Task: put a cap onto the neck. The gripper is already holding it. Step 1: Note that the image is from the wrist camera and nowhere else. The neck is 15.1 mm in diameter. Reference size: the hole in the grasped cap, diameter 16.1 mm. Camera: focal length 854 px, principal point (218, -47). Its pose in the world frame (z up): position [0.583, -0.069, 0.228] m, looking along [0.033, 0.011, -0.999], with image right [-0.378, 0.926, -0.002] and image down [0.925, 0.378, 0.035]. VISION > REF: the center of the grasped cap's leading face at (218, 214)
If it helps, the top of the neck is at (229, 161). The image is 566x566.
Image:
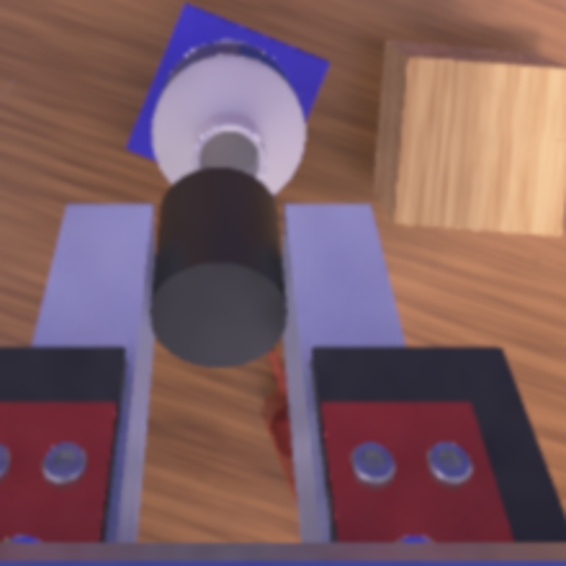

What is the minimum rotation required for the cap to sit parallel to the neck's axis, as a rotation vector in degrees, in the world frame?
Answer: [8, -19, 0]
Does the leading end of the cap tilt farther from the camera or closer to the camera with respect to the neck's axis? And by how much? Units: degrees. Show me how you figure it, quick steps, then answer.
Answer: If it were straight, the cap would be seen about 19° from end-on
It's seen about 40° from end-on
Its tail end leans 40 - 19 = 21° farther from the camera, so its leading end points closer to the camera
So: Closer, 21 degrees
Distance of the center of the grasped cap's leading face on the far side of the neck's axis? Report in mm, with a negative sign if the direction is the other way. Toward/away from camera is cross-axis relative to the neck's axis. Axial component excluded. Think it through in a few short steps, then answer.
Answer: Leading end at (218, 214), neck at (229, 161)
Gap along the axis ≈ 21.3 mm
Pushed straight on, it lands at (218, 178)
Its miss has a component of 17.3 px farther from the camera
Scale that way ≈ 4.93 px/mm
Offset = 17.3 / 4.93 = 3.5 mm
So: +3.5
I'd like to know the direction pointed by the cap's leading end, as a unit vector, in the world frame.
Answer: [-0.33, -0.14, -0.94]
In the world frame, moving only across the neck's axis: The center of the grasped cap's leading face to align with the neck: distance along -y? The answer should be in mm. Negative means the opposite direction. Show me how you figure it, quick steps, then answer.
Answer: Move right ≈ 2.2 mm, along [-0.39, 0.92, 0.00]
Move farther from the camera ≈ -3.5 mm, along [0.92, 0.39, 0.00]
y: 2.2 × 0.92 + -3.5 × 0.39 = 0.7 mm
So: -0.7
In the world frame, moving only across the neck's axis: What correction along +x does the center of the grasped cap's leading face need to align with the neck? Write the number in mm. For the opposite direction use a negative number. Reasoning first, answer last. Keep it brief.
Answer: Move right ≈ 2.2 mm, along [-0.39, 0.92, 0.00]
Move farther from the camera ≈ -3.5 mm, along [0.92, 0.39, 0.00]
x: 2.2 × -0.39 + -3.5 × 0.92 = -4.1 mm
So: -4.1
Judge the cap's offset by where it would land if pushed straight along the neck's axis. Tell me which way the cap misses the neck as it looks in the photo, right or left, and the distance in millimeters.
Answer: Left, 2.2 millimeters
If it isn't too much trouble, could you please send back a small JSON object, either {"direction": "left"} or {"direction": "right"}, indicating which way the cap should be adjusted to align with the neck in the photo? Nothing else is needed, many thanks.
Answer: {"direction": "right"}
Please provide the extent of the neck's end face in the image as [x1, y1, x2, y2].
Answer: [192, 124, 267, 198]
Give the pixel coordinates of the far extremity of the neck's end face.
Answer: (230, 198)
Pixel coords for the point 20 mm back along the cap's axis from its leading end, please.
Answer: (218, 301)
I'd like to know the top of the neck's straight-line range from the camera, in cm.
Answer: 17.7 cm
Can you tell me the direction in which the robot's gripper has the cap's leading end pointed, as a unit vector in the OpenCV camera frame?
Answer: [0.00, -0.39, 0.92]
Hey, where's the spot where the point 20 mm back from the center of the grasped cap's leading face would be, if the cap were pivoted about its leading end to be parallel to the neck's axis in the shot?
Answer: (218, 259)
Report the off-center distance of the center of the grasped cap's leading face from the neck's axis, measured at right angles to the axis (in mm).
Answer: 4.1 mm
